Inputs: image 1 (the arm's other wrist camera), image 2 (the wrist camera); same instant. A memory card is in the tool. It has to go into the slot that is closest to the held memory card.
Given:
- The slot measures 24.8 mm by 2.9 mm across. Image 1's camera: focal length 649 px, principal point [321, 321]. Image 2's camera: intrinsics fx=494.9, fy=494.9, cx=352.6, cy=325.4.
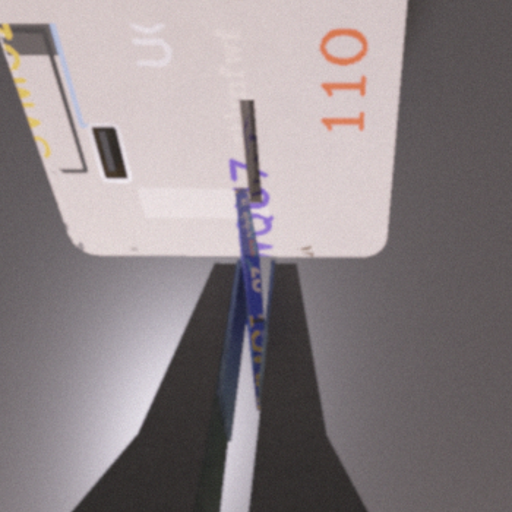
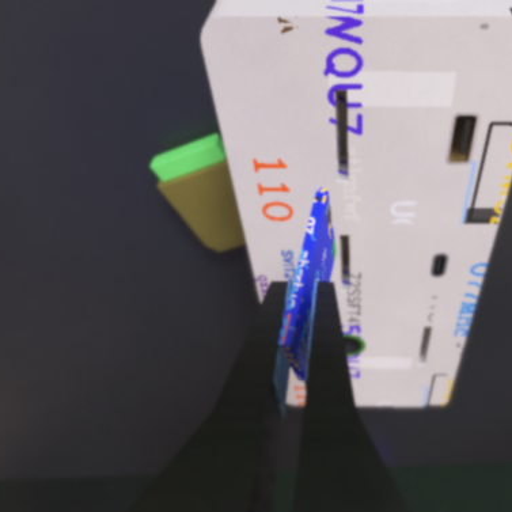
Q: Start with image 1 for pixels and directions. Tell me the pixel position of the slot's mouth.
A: [251, 154]

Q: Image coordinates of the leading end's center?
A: [246, 253]

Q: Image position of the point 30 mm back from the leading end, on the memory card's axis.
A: [257, 331]

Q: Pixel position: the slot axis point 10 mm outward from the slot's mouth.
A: [247, 180]

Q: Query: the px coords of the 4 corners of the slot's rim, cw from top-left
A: [239, 99], [254, 99], [262, 202], [249, 202]

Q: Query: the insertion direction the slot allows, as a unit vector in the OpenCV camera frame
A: [0.02, -0.71, 0.70]

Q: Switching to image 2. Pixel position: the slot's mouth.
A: [342, 139]

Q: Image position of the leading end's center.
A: [328, 222]

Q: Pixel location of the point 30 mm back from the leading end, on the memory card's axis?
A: [296, 355]

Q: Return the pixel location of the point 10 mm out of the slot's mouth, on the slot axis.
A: [340, 161]

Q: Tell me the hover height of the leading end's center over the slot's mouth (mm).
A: 32.7 mm

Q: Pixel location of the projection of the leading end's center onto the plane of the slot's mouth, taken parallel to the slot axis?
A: [334, 138]

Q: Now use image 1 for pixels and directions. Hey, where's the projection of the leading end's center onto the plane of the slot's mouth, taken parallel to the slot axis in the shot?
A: [261, 156]

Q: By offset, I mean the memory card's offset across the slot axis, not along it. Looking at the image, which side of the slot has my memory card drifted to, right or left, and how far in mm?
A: Right, 2.0 mm

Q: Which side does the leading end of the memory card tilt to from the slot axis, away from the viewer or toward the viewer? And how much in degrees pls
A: away, 20°

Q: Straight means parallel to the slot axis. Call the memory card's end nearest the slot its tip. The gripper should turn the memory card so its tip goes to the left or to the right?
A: So the tip goes to the right.

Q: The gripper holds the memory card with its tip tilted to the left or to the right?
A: The tip is tilted to the left.

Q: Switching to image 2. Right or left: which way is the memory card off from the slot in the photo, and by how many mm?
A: Left, 2.0 mm

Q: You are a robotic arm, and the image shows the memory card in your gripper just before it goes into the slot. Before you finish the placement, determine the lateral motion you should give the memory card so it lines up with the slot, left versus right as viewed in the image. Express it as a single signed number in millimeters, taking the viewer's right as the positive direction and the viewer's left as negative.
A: +2.0 mm
